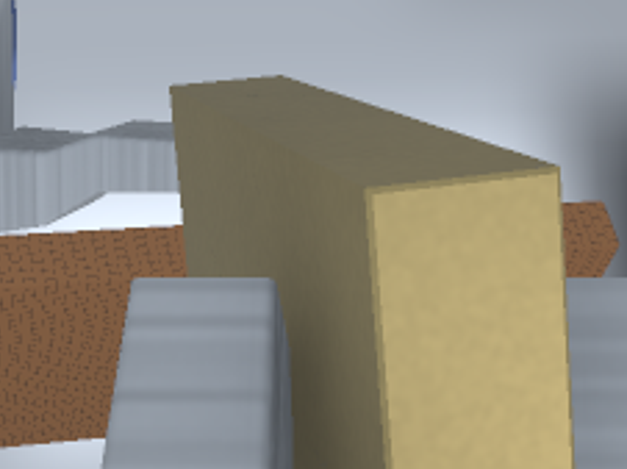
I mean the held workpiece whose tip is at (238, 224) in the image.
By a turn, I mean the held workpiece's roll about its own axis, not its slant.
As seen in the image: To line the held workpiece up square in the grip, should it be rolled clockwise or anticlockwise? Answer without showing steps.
Clockwise
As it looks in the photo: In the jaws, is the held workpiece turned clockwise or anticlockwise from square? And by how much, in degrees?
Anticlockwise, 4 degrees
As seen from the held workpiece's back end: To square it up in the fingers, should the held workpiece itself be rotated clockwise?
Yes
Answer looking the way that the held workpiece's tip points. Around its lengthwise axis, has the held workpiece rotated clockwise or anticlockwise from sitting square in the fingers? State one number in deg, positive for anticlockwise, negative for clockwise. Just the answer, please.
+4
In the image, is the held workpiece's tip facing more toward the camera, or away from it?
Away
